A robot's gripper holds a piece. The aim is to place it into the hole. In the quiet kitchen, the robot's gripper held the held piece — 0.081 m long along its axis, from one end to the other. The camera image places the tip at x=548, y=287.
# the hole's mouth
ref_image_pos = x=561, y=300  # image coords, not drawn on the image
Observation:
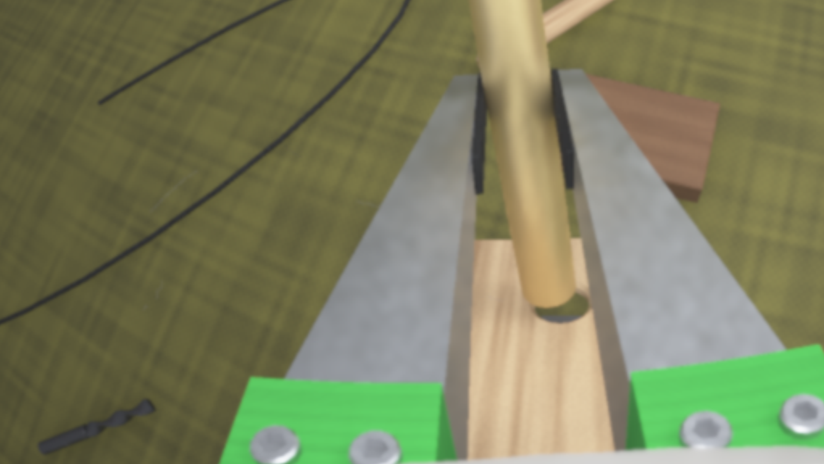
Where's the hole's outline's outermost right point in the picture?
x=589, y=298
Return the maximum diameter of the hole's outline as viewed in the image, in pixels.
56
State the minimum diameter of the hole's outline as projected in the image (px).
38
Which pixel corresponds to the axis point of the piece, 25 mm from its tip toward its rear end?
x=536, y=208
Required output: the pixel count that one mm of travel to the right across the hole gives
4.2
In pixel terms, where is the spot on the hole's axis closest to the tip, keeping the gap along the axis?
x=560, y=286
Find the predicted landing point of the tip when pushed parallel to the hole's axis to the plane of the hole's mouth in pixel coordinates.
x=550, y=301
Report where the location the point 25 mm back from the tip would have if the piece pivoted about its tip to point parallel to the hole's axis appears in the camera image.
x=541, y=203
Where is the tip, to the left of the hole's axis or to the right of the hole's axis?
left
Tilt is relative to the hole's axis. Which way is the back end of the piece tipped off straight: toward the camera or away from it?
The back end is tipped toward the camera.
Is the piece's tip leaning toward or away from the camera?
It's leaning away from the camera.
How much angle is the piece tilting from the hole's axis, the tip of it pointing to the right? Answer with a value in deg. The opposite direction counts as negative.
3
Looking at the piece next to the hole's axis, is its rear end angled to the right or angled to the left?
left
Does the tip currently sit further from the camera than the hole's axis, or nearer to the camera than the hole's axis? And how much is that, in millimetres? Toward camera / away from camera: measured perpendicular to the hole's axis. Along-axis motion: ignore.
0 mm
